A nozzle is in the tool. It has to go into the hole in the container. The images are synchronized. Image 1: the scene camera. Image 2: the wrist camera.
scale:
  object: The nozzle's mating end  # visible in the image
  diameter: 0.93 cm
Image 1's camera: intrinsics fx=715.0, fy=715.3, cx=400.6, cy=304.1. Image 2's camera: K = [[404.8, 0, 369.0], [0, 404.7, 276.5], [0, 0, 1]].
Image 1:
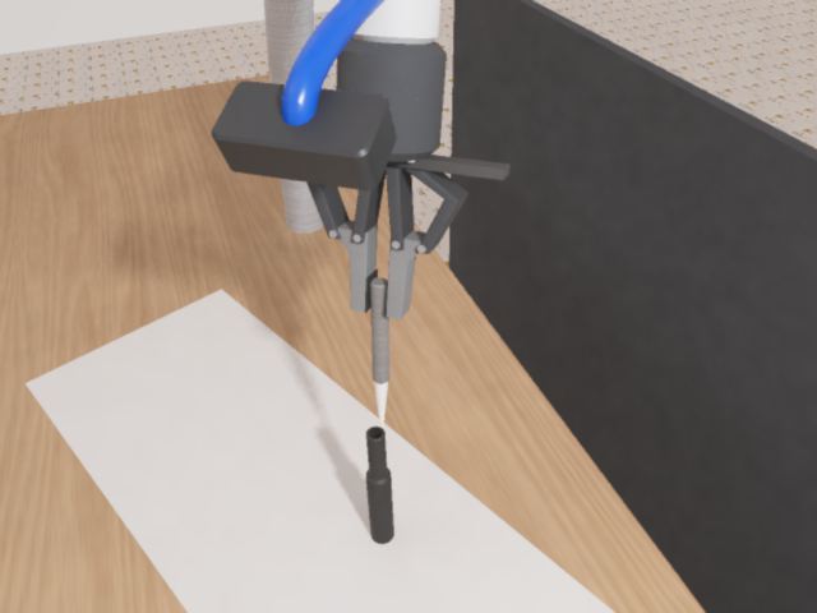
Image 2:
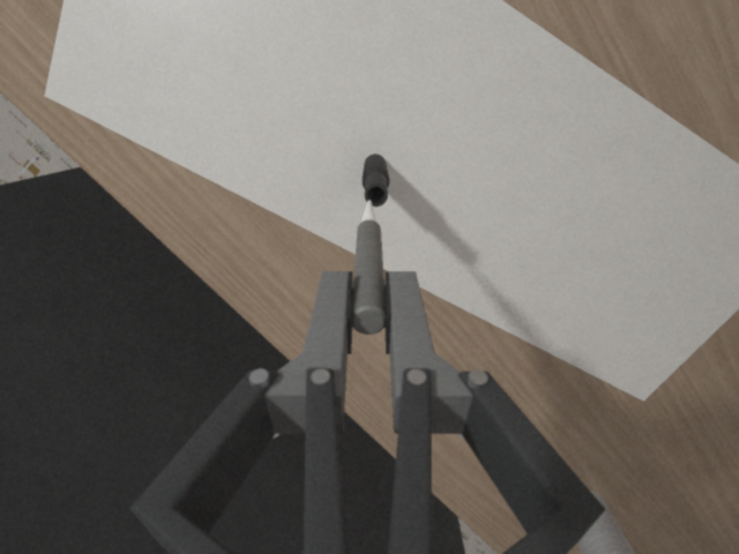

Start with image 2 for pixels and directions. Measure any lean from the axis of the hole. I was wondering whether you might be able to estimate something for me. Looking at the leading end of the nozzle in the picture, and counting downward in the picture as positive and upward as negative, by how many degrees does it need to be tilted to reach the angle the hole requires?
+6°
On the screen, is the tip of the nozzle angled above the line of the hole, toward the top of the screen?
Yes
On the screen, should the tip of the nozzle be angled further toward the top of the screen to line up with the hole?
No
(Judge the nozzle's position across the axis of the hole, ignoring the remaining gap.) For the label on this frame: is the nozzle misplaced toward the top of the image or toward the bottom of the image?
Bottom
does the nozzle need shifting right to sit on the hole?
yes
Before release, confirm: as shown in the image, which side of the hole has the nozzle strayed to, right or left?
Left
